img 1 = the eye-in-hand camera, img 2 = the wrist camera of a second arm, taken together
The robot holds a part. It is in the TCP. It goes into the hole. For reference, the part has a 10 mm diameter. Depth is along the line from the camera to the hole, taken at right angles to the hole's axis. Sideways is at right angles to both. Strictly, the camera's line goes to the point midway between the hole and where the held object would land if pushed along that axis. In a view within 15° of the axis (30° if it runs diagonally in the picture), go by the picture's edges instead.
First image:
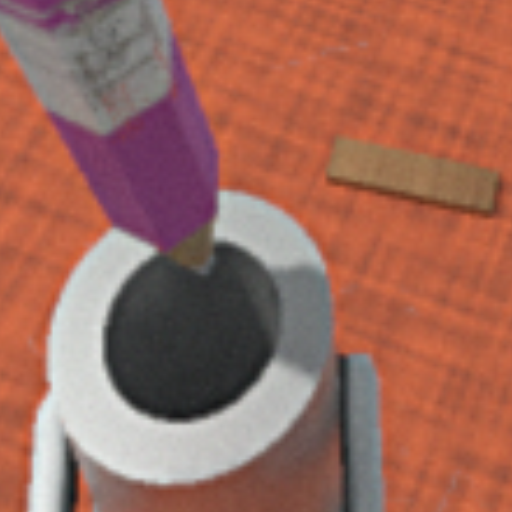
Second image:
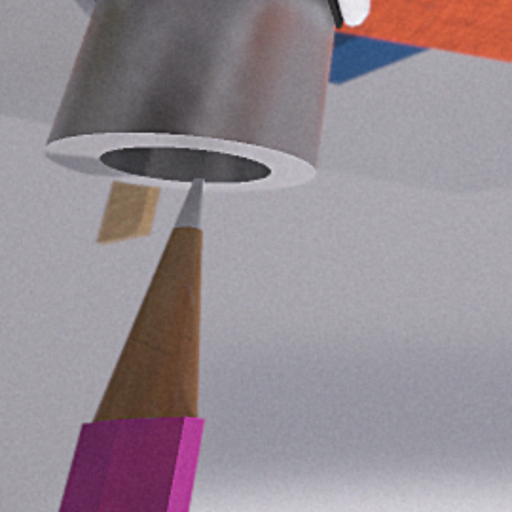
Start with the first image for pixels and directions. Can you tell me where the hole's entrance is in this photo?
(192, 326)
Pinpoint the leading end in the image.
(204, 269)
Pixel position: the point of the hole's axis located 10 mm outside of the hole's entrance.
(182, 279)
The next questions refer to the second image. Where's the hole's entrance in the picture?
(188, 167)
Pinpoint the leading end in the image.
(198, 179)
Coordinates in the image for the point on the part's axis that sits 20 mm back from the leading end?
(149, 403)
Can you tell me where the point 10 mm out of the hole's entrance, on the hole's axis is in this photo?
(163, 276)
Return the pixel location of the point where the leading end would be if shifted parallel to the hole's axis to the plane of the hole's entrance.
(199, 177)
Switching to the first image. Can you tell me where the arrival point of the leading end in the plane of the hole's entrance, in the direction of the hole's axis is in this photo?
(204, 270)
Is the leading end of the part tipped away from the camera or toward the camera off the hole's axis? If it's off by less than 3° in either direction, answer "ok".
Away
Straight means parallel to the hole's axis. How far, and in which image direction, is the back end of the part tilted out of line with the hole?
5° to the left
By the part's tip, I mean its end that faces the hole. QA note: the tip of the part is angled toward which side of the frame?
Right
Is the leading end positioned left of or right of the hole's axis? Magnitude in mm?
Right, 2.1 mm
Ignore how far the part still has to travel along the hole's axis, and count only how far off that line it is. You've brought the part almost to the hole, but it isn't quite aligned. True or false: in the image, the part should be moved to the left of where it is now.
True
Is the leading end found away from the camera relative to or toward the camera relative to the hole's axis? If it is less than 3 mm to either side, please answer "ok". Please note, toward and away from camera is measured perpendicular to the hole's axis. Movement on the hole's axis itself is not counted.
Away
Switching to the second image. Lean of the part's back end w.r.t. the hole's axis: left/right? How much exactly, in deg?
0°
